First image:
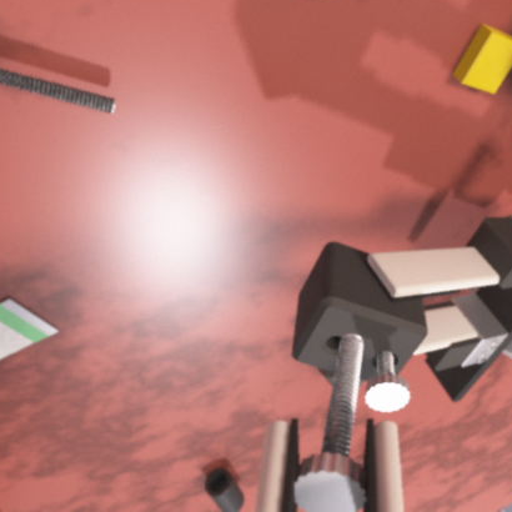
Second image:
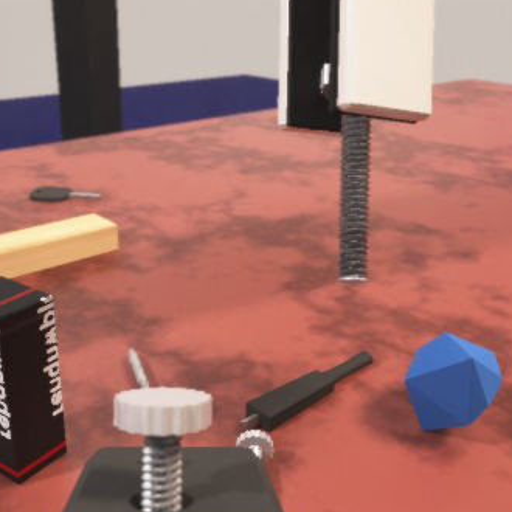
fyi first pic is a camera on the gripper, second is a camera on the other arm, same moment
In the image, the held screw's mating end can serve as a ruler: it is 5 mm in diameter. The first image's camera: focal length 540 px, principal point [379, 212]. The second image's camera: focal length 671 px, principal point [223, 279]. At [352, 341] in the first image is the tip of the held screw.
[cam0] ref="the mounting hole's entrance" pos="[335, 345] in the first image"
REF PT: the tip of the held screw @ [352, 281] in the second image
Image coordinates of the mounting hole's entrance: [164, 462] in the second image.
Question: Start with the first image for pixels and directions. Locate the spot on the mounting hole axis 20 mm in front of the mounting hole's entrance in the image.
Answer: [333, 405]

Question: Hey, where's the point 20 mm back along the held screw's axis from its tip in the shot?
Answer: [340, 417]

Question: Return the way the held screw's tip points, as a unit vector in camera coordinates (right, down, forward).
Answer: [0.06, -0.48, 0.88]

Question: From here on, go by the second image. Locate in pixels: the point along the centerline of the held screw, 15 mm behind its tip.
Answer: [354, 190]

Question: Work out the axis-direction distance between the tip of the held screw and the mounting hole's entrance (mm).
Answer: 26.7

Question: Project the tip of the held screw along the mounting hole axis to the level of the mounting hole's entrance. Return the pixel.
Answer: [348, 446]

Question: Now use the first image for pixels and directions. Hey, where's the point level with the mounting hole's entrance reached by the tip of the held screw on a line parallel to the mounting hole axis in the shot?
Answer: [351, 263]

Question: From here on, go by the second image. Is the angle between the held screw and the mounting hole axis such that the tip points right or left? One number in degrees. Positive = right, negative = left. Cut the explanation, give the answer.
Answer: -1

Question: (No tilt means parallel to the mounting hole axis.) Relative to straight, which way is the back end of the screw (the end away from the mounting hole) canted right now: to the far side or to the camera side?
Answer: Far side

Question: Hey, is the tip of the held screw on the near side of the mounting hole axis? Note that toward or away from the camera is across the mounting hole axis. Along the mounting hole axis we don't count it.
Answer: no

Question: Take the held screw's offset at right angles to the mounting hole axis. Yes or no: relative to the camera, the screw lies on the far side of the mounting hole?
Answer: Yes

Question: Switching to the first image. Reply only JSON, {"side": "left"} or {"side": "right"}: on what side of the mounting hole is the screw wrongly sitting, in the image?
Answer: {"side": "right"}

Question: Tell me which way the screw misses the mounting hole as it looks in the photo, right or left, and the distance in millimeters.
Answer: Right, 3.9 millimeters
